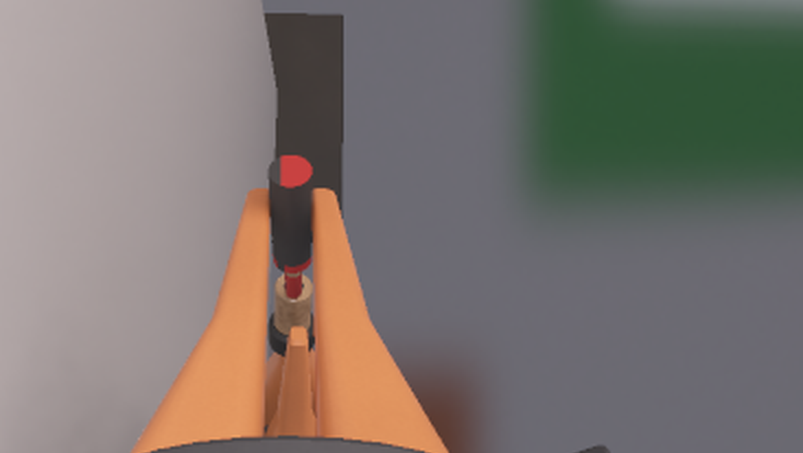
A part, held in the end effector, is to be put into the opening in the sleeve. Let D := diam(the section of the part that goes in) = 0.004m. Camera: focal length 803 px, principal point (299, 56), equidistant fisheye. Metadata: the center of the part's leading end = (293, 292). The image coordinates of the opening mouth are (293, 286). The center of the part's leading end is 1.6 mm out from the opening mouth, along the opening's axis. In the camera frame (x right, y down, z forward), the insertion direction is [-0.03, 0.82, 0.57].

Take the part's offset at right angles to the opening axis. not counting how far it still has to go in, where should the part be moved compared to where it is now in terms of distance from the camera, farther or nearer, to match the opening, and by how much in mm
farther, 3.3 mm
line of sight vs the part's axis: 35.2°
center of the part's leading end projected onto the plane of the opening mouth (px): (293, 296)
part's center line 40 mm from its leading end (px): (290, 180)
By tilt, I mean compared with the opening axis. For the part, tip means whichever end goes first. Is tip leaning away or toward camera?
away
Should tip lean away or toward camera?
toward
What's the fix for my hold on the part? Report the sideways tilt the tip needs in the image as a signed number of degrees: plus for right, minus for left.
-2.2°
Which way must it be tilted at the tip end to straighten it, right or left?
left
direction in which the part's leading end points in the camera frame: [0.01, 0.79, 0.62]
